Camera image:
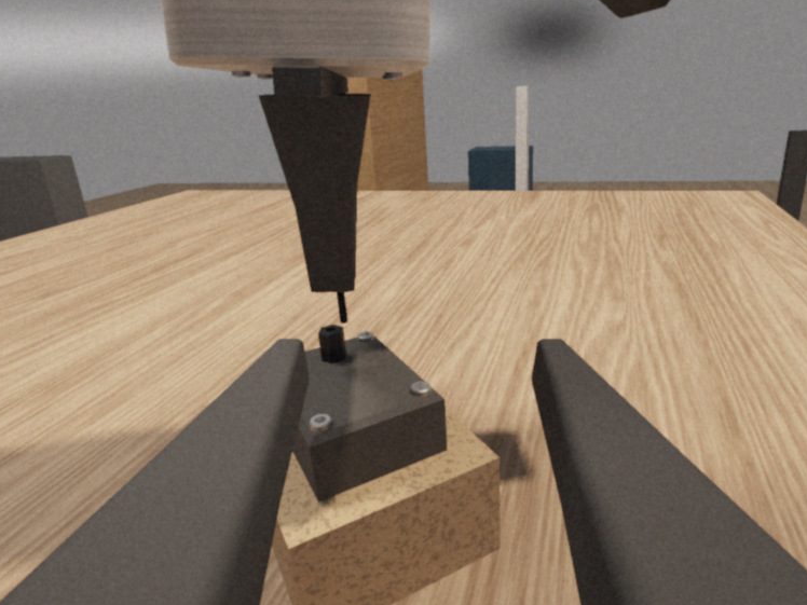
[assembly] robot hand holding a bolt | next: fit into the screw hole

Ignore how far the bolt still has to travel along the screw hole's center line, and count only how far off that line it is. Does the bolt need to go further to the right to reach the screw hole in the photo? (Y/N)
N
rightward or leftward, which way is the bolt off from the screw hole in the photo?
rightward
